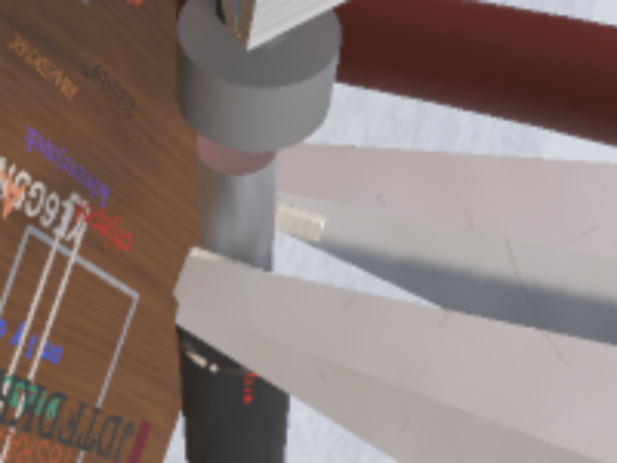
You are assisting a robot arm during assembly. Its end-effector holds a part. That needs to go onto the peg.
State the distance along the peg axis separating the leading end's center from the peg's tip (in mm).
8.2 mm
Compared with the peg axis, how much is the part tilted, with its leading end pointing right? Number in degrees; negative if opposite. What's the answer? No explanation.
-3
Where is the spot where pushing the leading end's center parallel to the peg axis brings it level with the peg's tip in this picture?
(251,153)
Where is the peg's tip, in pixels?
(237,143)
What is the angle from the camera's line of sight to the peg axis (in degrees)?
44 degrees
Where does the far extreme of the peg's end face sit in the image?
(238,113)
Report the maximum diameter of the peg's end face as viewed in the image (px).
82 px
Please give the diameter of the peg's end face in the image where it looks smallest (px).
61 px
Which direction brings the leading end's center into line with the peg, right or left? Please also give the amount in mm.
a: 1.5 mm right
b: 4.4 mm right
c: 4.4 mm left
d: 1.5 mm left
d
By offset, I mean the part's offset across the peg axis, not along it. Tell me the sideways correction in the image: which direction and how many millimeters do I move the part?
Left, 1.5 mm
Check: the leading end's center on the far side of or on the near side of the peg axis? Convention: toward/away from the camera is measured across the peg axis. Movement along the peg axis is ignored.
near side
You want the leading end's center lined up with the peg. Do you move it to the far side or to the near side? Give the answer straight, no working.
far side
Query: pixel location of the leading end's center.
(252,97)
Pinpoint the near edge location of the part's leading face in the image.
(252,154)
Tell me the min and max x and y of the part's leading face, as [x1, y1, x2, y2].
[176, 44, 329, 154]
